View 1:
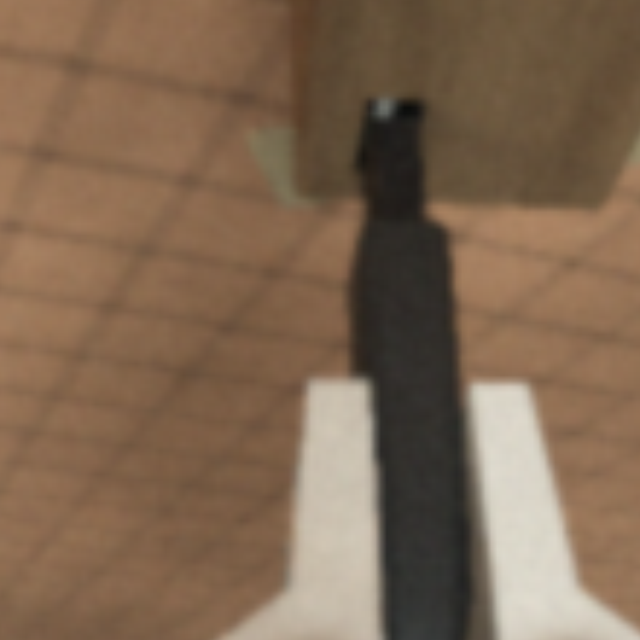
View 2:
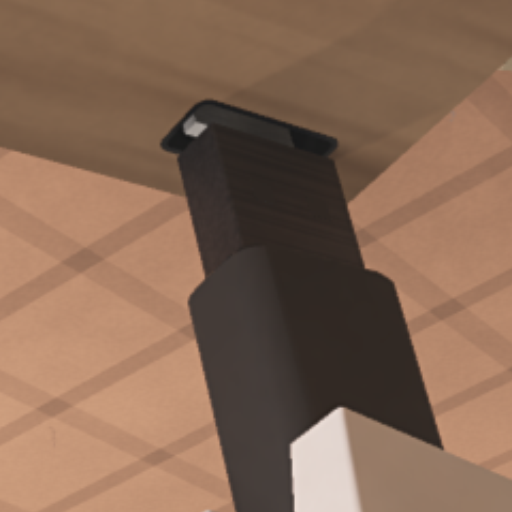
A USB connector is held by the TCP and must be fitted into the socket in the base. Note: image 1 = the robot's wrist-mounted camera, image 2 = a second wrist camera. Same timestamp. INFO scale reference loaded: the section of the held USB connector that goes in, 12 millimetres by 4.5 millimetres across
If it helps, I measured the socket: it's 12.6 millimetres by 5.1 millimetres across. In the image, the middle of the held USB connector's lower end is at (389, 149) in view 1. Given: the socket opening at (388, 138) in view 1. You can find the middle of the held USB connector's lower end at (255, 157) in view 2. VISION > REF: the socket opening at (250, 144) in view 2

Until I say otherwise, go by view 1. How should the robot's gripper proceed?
It's lined up and straight, so push it straight in.
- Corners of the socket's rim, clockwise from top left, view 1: (370, 100), (423, 102), (405, 172), (356, 170)
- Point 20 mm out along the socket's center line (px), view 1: (398, 318)
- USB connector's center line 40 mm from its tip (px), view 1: (409, 539)
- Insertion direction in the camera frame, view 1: [0.03, -0.93, 0.37]
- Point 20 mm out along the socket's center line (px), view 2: (309, 368)
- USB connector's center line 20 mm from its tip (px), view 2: (315, 383)
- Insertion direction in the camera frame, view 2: [-0.15, -0.87, 0.46]
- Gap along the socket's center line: 1 mm
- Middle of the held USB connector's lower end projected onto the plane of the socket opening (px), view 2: (252, 144)
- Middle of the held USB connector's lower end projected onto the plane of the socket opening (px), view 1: (388, 139)

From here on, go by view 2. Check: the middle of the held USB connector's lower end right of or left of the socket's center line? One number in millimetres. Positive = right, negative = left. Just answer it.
0
